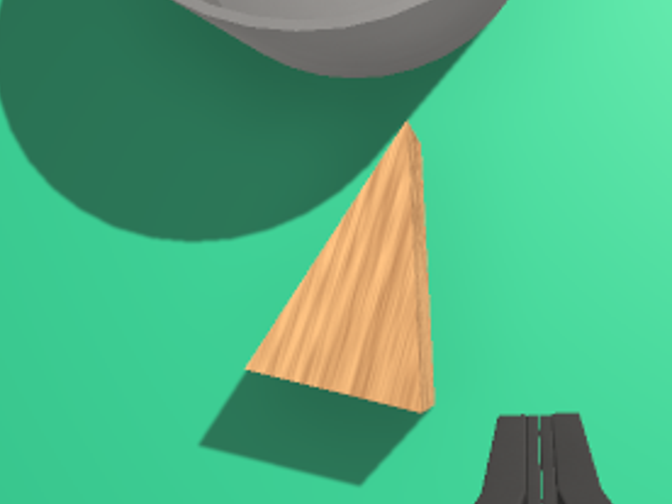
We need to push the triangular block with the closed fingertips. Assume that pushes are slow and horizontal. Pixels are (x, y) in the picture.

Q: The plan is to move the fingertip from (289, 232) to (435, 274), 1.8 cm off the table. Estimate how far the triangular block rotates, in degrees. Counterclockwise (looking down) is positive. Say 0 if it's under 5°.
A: -48
